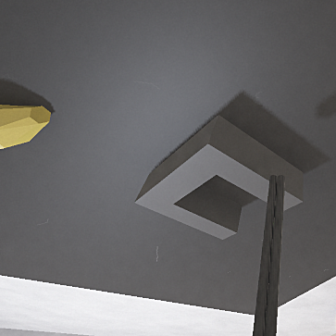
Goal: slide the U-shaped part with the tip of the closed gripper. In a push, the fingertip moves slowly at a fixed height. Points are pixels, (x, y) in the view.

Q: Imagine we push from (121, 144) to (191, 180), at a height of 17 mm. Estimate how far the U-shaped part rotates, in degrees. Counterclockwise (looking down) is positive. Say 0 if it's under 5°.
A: 0
